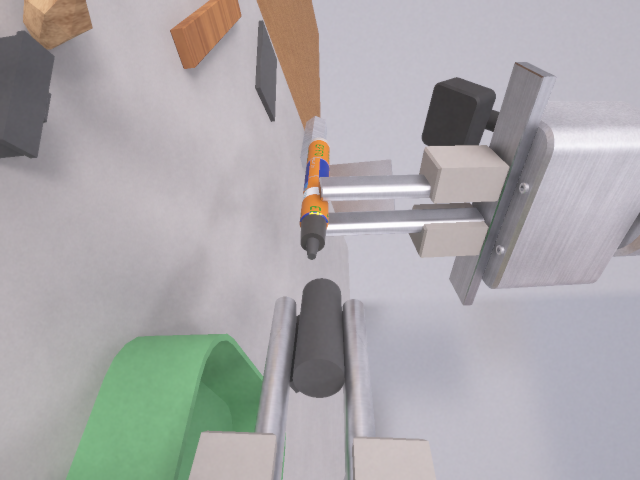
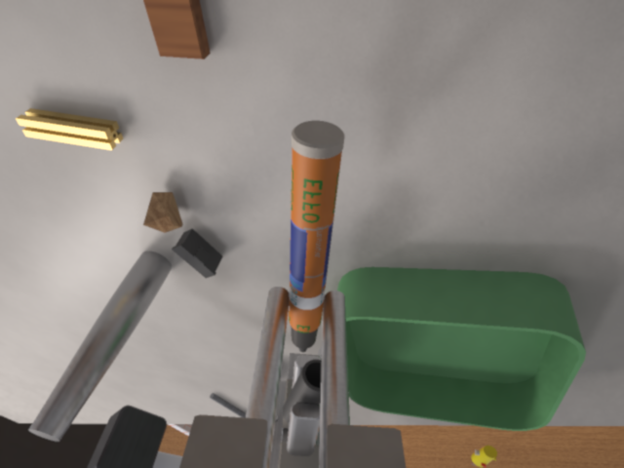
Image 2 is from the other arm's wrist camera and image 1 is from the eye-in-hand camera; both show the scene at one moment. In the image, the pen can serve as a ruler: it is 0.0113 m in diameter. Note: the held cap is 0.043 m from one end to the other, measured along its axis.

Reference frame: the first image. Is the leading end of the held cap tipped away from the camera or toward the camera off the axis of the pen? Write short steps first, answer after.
If it were straight, the held cap would be seen about 45° from end-on
It's seen about 34° from end-on
Its tail end leans 45 - 34 = 11° toward the camera, so its leading end points away from the camera
Answer: Away
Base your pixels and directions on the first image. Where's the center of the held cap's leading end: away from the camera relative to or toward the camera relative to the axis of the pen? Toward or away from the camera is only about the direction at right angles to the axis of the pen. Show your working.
The first image: leading end at (321, 294), pen at (311, 256)
The second image: leading end at (318, 374), pen at (302, 348)
Let g be the gap along the axis, d the offset away from the first image's camera, and s the offset to the right in the first image
s ≈ 4.6 mm
In the first image it looks 14.0 mm out along the axis: 0.64 g + 0.77 d - 0.02 s = 14.0
In the second image it looks 7.5 mm across the axis (right is positive): 1.0 d + 0.02 s = 7.5
Solving: g = 13.1 mm, d = 7.4 mm
Answer: Away
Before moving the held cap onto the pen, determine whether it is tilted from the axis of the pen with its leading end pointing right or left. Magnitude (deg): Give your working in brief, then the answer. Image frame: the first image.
Leading end at (321, 294)
30 mm back along its center line: (319, 348)
If it were straight, that would be at (319, 361)
The difference has a component of 0.6 px left
At about 3.17 px/mm, that's 0.6 / 3.17 = 0.2 mm
Its tail end leans asin(0.2 / 30) = 0° that way
Answer: 0°
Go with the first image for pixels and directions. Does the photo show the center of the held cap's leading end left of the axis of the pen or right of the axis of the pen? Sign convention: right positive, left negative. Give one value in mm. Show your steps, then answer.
Leading end at (321, 294), pen at (311, 256)
Gap along the axis ≈ 13.1 mm
Pushed straight on, it lands at (322, 271)
Its miss has a component of 11.6 px right
Scale that way ≈ 2.5 px/mm
Offset = 11.6 / 2.5 = 4.6 mm
Answer: 4.6
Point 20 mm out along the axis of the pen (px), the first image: (309, 292)
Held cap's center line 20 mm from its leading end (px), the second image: (307, 393)
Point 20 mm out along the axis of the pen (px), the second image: (301, 371)
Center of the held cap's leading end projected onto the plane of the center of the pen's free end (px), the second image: (320, 359)
